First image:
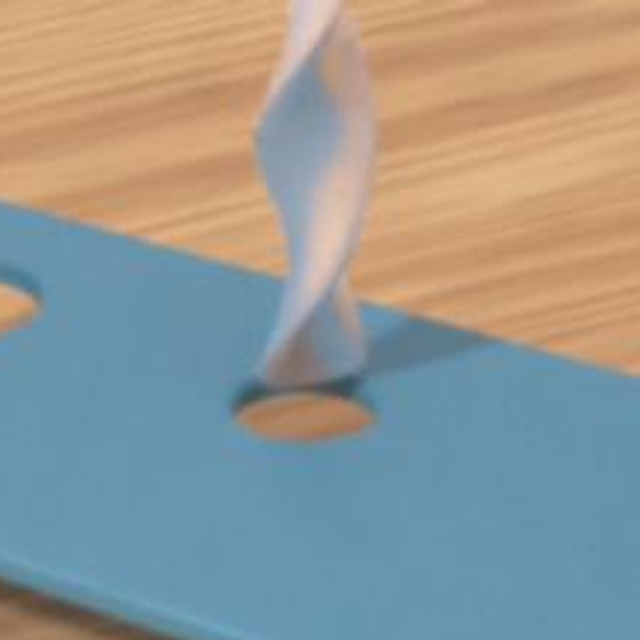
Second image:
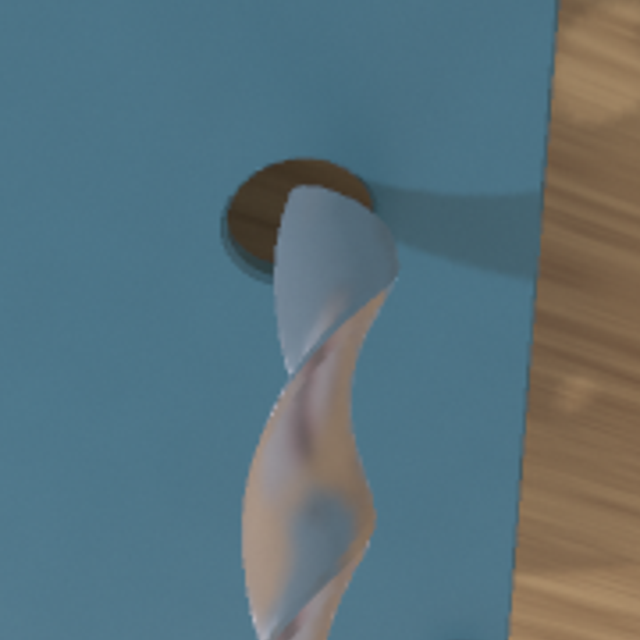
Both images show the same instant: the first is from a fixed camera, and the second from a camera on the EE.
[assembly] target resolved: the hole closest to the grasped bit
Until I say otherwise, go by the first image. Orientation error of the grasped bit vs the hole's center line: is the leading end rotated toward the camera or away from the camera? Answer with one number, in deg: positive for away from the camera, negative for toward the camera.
+10

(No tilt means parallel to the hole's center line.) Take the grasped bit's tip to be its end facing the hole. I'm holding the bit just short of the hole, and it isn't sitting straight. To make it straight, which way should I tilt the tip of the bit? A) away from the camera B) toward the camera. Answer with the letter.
B

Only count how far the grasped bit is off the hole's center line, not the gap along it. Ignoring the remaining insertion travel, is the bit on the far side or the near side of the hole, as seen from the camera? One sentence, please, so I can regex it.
It is on the far side.

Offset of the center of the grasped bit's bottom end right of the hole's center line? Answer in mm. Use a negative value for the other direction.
+1

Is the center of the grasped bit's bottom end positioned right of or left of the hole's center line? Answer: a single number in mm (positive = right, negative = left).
+1
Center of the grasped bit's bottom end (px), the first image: (311, 367)
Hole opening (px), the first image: (304, 403)
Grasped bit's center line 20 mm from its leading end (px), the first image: (314, 162)
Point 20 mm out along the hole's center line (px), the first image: (309, 178)
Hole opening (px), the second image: (299, 224)
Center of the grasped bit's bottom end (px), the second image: (342, 219)
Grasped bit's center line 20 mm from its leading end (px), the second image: (320, 417)
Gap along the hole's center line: 2 mm
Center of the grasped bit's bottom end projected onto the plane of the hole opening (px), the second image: (340, 206)
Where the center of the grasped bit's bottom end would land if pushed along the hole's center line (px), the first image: (311, 383)

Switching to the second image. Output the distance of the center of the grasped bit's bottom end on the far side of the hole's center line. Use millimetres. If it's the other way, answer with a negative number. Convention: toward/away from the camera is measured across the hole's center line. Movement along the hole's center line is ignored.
-1
